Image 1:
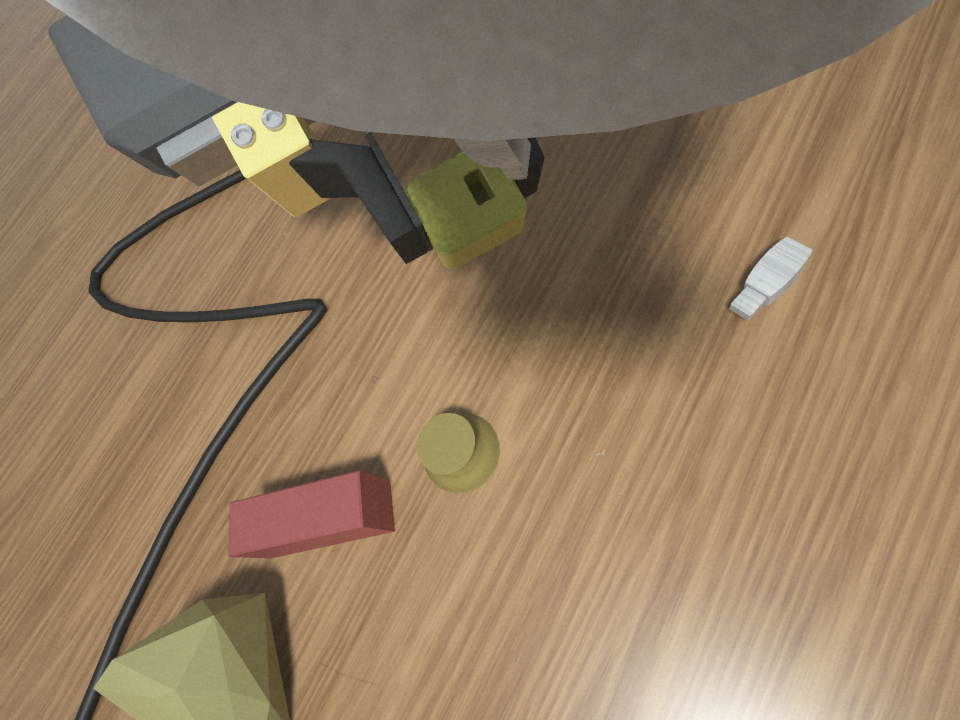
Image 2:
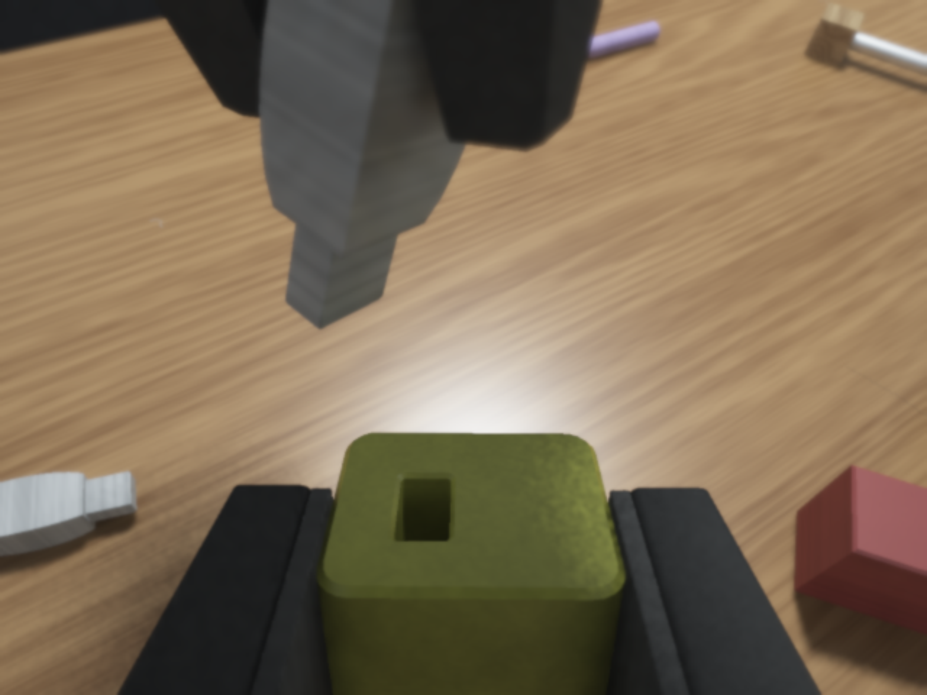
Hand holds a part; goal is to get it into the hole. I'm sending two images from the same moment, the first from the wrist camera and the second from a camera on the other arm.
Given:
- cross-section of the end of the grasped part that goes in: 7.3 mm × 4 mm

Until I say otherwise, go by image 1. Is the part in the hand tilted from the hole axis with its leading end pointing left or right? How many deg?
19 degrees right
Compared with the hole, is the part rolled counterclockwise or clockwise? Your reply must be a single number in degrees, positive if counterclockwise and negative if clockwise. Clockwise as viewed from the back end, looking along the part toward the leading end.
-36
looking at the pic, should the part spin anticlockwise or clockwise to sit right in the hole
anticlockwise
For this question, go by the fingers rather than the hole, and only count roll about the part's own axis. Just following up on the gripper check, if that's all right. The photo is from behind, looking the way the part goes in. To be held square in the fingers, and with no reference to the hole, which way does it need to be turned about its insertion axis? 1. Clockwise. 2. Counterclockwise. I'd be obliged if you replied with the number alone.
2
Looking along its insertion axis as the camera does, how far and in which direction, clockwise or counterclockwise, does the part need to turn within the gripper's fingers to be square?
It needs to turn 7° counterclockwise in the fingers.
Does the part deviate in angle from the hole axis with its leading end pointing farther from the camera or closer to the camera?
closer
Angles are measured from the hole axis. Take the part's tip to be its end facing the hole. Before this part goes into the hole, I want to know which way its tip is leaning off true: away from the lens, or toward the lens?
Toward the lens
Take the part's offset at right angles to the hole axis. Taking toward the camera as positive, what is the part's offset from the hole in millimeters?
1 mm
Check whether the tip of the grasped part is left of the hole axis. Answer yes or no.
no
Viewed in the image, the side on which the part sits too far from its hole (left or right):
Right
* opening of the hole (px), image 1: (478, 186)
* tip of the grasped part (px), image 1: (519, 162)
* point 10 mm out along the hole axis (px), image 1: (477, 169)
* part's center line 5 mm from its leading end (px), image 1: (512, 151)
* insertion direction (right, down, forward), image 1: [0.03, 0.04, 1.00]
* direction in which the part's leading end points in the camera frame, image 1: [0.35, 0.07, 0.93]
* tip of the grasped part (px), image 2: (334, 300)
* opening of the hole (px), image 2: (423, 504)
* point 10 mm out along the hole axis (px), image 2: (420, 408)
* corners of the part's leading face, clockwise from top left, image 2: (283, 303), (349, 273), (383, 298), (318, 331)
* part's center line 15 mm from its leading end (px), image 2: (368, 128)
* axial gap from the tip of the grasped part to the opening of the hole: 17 mm
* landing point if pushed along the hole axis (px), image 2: (350, 463)
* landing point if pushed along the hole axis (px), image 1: (516, 191)
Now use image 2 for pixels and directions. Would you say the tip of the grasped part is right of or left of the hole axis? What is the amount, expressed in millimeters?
6 mm left
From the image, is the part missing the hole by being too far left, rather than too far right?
Yes
